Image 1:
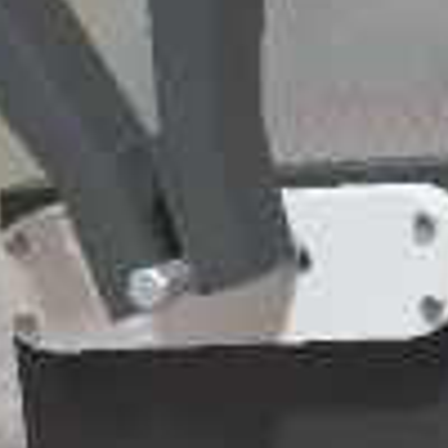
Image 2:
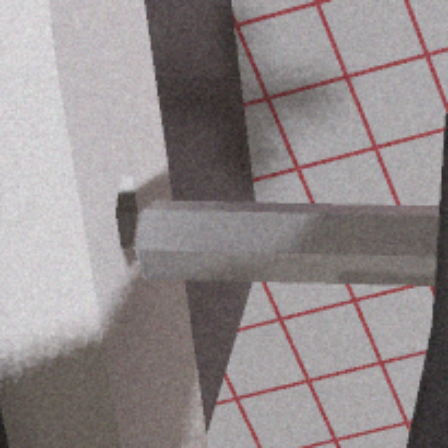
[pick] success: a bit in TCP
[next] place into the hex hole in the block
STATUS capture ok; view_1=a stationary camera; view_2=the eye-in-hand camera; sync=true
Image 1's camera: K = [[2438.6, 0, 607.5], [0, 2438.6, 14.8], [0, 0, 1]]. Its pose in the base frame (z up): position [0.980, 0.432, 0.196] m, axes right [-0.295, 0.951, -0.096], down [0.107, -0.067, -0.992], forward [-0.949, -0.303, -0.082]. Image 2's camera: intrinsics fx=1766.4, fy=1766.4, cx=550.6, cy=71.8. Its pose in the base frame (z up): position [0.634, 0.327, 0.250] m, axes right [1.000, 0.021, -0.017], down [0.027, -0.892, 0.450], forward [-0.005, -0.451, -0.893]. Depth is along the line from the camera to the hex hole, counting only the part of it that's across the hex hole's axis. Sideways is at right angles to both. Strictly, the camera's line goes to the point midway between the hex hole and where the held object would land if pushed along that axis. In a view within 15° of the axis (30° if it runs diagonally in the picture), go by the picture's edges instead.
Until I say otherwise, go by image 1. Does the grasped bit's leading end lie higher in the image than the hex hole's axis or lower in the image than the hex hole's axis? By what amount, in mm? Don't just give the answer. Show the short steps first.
Tip at (285, 242), hex hole at (294, 261)
Gap along the axis ≈ 2.4 mm
Pushed straight in, it lands at (290, 239)
Its miss has a component of 21.2 px toward the top of the picture
Scale that way ≈ 5.76 px/mm
Offset = 21.2 / 5.76 = 3.7 mm
Final answer: 3.7 mm higher

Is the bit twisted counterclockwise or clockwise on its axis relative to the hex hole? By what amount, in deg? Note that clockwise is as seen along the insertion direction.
12° counterclockwise

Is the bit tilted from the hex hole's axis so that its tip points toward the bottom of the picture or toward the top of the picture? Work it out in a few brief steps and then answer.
Tip at (285, 242)
50 mm back along its center line: (159, 285)
If it were straight, that would be at (162, 305)
The difference has a component of 19.3 px toward the top of the picture
At about 6.54 px/mm, that's 19.3 / 6.54 = 3.0 mm
Its back end leans asin(3.0 / 50) = 3° that way, so its tip points toward the bottom of the picture
Final answer: down

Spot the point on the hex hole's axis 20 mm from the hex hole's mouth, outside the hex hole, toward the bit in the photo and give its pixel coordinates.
(249, 285)

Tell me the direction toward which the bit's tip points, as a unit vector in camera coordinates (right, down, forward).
[0.26, -0.04, 0.97]

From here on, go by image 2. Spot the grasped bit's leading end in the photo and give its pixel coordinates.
(145, 239)

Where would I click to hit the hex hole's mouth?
(126, 211)

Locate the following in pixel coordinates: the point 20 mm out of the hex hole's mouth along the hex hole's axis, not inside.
(364, 208)

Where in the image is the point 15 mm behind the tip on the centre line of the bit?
(326, 243)

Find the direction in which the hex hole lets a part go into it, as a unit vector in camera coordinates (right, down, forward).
[-1.00, 0.02, 0.03]

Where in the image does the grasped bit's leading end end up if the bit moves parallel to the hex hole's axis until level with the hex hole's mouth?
(116, 239)

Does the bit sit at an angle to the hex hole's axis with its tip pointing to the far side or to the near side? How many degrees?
3° to the far side

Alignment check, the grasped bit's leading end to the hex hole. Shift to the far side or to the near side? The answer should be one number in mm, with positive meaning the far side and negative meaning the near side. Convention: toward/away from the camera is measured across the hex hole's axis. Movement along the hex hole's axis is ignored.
3.1

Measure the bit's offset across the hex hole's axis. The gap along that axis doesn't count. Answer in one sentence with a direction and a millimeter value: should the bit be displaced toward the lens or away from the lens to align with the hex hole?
It should be displaced 3.1 mm away from the lens.
